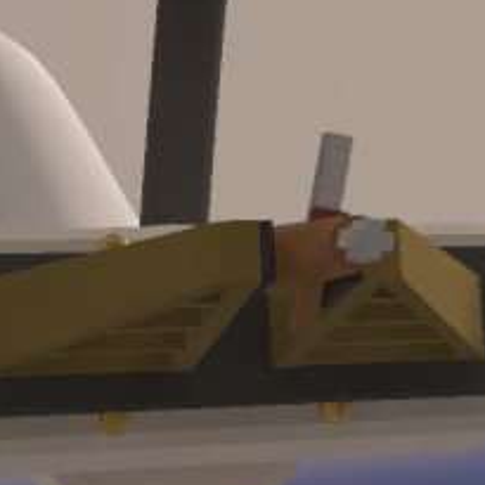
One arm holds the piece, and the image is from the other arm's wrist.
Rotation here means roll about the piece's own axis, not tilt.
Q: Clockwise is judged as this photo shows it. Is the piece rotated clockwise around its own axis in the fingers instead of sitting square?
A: yes

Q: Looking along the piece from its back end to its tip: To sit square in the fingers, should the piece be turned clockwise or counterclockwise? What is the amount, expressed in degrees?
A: clockwise, 12°

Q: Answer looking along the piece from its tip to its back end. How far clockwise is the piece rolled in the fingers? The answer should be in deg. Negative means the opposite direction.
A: 12

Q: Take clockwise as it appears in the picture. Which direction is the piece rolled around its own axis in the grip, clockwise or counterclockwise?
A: clockwise
